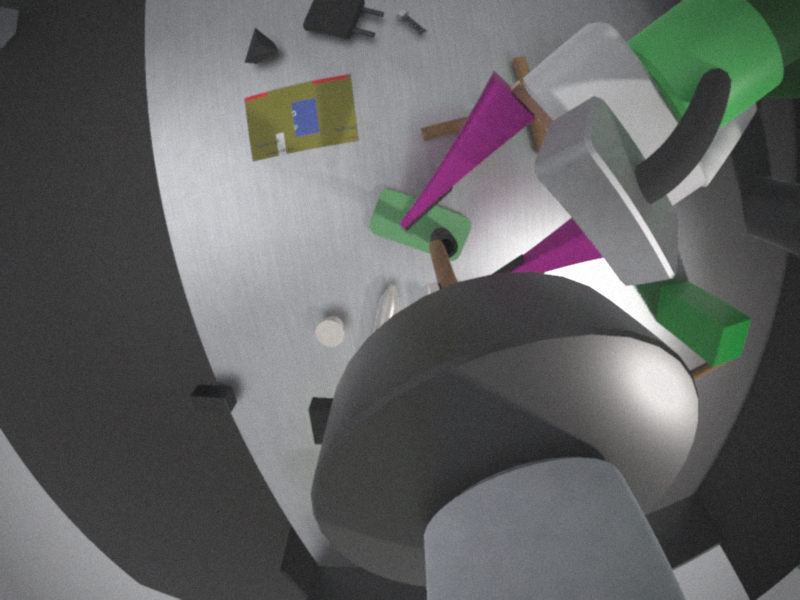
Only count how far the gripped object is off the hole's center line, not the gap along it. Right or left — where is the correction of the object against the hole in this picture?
Right
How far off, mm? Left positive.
6.7 mm
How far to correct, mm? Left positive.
-6.7 mm
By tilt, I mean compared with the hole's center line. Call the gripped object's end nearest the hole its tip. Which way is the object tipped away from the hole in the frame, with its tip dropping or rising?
rising
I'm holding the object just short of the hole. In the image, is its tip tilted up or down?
Up
